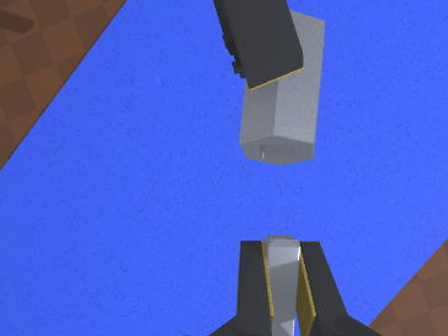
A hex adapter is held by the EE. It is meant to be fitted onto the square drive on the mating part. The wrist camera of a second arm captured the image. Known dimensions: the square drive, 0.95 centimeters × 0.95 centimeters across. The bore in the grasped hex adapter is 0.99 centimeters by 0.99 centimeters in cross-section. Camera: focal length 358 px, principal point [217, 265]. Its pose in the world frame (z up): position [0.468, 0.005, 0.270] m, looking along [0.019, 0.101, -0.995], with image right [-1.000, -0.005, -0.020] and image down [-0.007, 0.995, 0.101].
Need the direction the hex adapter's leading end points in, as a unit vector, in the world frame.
[0.09, 0.98, 0.15]

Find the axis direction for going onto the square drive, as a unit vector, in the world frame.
[0.01, 0.98, -0.18]

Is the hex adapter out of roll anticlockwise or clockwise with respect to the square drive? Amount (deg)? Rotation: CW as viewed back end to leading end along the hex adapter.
clockwise, 16 degrees

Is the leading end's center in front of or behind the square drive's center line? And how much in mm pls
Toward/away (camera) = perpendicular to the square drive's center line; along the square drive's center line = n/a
behind, 1.1 mm

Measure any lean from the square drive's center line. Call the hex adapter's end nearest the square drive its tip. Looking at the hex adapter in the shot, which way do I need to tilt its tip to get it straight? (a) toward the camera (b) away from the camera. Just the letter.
b

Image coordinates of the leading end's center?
[277, 151]

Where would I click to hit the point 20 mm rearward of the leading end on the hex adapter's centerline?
[284, 82]

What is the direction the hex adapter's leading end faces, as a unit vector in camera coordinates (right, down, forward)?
[-0.10, 0.99, -0.05]

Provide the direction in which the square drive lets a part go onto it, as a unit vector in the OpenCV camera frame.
[-0.01, 0.96, 0.28]

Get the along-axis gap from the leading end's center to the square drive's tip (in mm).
23.7 mm

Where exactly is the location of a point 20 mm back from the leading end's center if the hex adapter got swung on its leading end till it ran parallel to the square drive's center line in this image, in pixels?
[281, 72]

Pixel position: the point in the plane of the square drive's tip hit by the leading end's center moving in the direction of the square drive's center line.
[272, 235]

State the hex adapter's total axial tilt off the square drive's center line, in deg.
20 degrees
